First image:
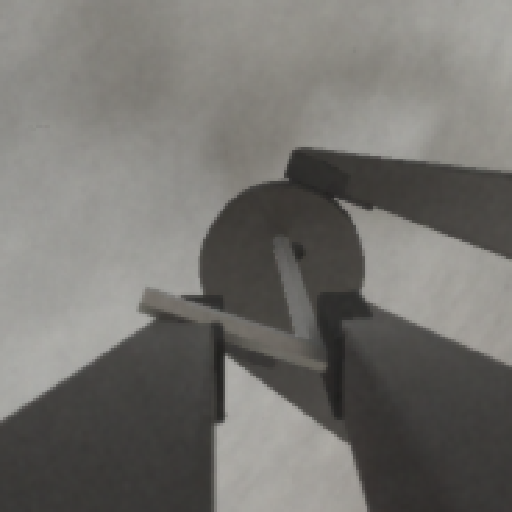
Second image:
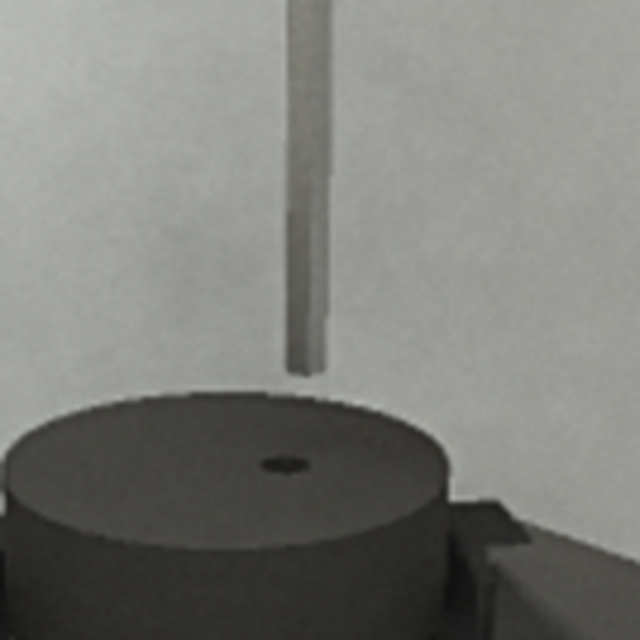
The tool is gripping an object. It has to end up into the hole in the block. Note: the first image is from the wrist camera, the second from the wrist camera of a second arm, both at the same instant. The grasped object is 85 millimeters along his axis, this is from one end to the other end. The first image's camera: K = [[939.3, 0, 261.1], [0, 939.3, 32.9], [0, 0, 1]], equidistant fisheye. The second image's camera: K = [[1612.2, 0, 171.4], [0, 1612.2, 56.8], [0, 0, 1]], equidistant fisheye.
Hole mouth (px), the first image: (295, 251)
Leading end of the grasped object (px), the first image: (280, 242)
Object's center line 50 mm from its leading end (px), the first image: (297, 299)
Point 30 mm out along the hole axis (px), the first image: (292, 276)
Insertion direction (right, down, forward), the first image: [0.06, 0.04, 1.00]
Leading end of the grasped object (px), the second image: (305, 368)
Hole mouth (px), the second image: (284, 464)
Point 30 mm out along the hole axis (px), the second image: (286, 149)
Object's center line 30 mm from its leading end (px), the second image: (308, 61)
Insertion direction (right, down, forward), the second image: [0.01, 0.99, 0.10]
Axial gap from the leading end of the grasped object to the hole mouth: 8 mm
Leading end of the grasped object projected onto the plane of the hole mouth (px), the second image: (304, 447)
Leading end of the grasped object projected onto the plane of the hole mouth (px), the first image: (281, 237)
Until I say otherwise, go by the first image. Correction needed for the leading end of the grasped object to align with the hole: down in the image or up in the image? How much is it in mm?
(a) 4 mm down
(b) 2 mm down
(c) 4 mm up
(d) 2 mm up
a
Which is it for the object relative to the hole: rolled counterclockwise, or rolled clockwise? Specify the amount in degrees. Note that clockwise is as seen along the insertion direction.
Can't tell exactly from this view: somewhere between 14 degrees clockwise and 23 degrees counterclockwise. A closer look or another angle would help.
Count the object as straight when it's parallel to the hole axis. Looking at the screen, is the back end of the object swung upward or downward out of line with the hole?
downward
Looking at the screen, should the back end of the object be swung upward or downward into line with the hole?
upward
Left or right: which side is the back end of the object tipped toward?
Right
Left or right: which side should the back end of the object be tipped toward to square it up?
Left
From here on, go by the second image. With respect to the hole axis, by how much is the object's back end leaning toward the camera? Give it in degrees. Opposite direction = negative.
+6
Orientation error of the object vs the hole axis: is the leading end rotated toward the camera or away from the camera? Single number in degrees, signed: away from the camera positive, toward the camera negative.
+6
